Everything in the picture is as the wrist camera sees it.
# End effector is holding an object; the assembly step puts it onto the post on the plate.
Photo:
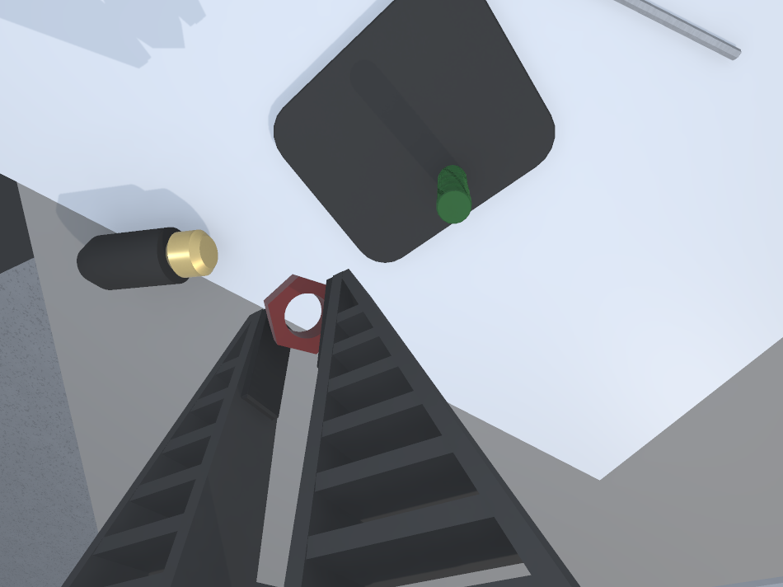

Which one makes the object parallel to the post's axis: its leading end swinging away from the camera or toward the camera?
Toward
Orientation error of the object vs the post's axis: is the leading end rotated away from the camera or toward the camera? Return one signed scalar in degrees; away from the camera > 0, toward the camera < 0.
28.7
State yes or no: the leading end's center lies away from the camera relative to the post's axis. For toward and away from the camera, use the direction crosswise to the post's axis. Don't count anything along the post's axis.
Yes
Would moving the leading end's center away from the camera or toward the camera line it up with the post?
Toward
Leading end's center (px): [300, 310]
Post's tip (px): [454, 207]
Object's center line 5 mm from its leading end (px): [304, 313]
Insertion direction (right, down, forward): [0.11, -0.49, 0.87]
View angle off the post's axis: 16.1 deg
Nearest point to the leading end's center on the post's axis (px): [457, 248]
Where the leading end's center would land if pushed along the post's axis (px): [329, 260]
